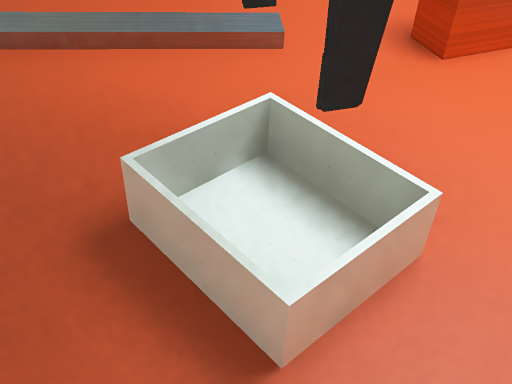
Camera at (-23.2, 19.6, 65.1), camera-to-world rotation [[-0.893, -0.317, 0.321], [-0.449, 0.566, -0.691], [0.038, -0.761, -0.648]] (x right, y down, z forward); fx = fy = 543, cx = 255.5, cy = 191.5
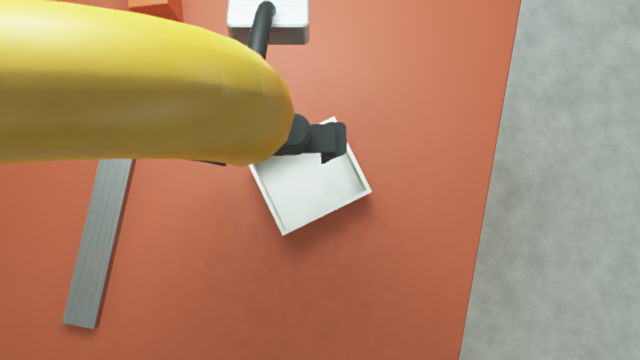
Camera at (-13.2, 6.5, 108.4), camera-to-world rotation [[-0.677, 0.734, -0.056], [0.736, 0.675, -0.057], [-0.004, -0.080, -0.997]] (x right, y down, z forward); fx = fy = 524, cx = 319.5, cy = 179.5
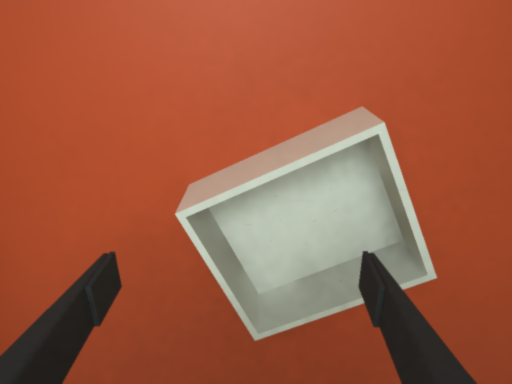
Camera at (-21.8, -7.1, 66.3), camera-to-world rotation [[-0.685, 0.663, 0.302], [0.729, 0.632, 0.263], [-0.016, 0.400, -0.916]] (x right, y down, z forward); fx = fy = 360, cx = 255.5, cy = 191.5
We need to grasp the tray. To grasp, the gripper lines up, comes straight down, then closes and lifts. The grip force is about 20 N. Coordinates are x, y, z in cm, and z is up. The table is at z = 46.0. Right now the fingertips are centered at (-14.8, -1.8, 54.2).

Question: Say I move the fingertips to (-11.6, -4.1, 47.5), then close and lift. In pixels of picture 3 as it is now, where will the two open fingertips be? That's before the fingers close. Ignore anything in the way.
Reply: (98, 211) and (264, 210)

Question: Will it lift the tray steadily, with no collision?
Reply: Yes.

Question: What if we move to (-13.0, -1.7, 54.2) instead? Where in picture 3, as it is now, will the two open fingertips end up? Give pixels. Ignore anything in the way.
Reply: (96, 296) and (328, 296)

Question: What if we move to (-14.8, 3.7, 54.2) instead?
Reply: (221, 340) and (441, 340)
